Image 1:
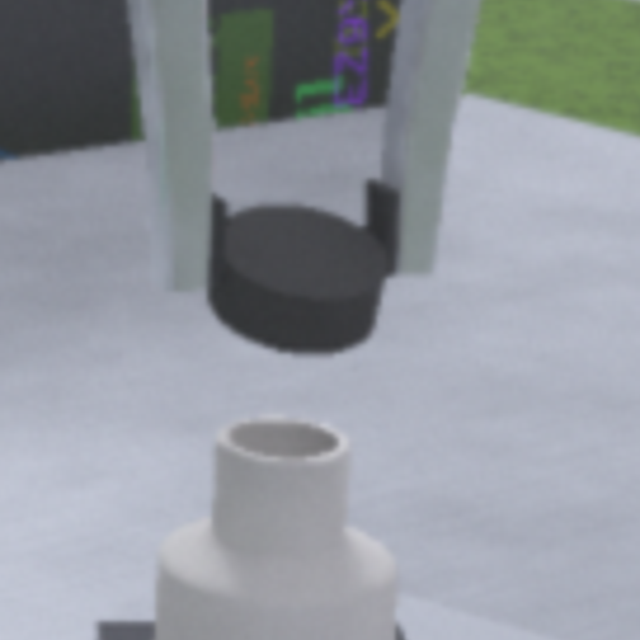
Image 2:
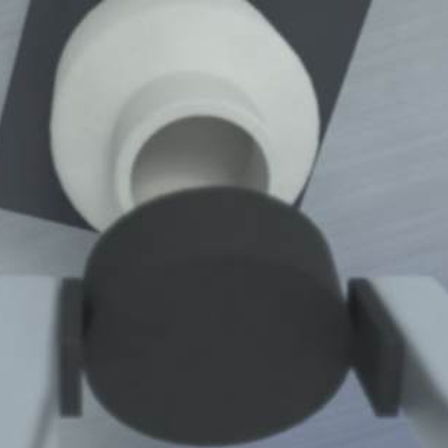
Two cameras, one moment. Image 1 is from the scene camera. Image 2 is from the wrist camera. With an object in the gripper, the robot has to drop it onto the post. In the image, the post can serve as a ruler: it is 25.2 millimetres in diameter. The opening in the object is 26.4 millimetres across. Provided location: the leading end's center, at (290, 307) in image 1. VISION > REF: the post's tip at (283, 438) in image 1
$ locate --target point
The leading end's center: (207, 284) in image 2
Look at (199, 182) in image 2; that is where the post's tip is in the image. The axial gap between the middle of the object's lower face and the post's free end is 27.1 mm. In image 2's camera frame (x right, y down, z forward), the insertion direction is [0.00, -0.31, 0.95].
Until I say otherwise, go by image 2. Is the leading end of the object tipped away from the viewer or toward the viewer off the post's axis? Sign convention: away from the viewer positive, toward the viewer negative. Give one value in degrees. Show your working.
Leading end at (207, 284)
10 mm back along its center line: (215, 342)
If it were straight, that would be at (217, 320)
The difference has a component of 22.7 px away from the viewer
At about 7.77 px/mm, that's 22.7 / 7.77 = 2.9 mm
Its tail end leans asin(2.9 / 10) = 17° that way, so its leading end points toward the viewer
=> -17

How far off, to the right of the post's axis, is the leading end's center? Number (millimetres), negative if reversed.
-2.8

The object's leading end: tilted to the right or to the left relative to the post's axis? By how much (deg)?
5° right

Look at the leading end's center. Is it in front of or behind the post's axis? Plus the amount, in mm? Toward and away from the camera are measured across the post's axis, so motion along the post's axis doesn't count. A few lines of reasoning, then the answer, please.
Image 2: leading end at (207, 284), post at (199, 182)
Image 1: leading end at (290, 307), post at (283, 438)
Let g be the gap along the axis, d the offset away from image 2's camera, and s the offset to the right in image 2
s ≈ -2.8 mm
In image 2 it looks 12.4 mm out along the axis: 0.34 g + 0.94 d + 0.02 s = 12.4
In image 1 it looks 24.1 mm out along the axis: 0.94 g - 0.25 d + 0.22 s = 24.1
Solving: g = 27.2 mm, d = 3.4 mm
=> 3.4 mm behind
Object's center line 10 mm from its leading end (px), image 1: (300, 261)
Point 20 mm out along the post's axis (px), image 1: (288, 336)
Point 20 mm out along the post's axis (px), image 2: (215, 232)
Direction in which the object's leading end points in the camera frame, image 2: [0.00, -0.58, 0.81]
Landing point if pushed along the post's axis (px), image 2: (187, 208)
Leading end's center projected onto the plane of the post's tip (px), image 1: (283, 446)
